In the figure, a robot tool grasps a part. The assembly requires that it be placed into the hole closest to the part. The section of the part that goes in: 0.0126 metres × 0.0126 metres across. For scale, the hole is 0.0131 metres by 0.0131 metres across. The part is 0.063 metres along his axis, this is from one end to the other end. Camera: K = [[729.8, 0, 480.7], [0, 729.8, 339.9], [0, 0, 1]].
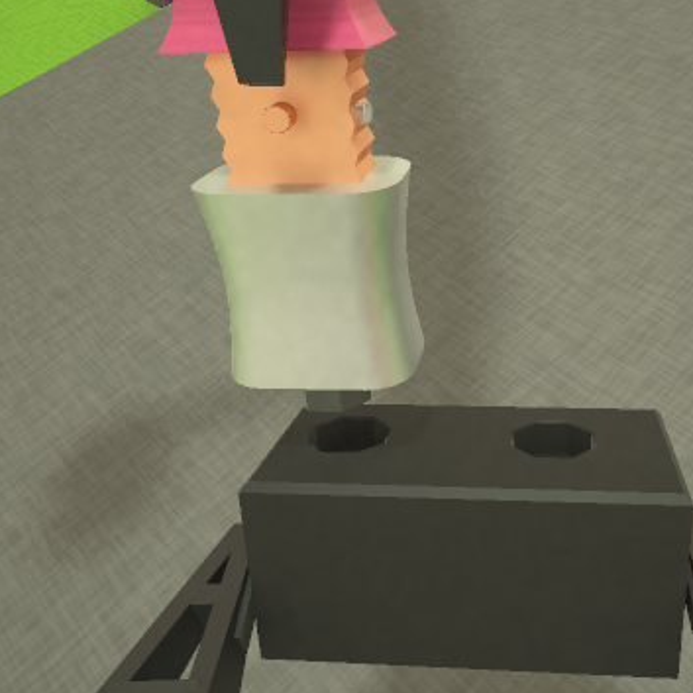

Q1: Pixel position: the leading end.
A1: [336, 391]
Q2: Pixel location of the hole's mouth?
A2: [348, 433]
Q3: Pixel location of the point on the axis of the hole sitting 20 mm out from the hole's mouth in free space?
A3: [339, 320]
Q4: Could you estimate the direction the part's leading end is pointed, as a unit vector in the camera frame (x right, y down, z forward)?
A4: [0.03, 0.89, 0.46]
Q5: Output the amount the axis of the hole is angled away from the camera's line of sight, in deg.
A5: 65°
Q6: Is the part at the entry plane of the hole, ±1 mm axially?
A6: no
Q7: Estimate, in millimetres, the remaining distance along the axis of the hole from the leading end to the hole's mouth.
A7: 9.8 mm
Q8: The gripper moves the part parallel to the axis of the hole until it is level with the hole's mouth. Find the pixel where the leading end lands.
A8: [340, 447]
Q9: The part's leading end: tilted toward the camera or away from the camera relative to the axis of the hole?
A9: away
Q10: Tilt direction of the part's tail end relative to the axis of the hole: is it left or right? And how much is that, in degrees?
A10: left, 3°
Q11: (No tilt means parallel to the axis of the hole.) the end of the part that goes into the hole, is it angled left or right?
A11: right
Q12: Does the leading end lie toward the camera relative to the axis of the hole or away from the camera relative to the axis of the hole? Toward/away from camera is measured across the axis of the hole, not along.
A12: toward
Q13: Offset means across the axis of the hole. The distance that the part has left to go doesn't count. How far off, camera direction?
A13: 4.8 mm too close to the camera.
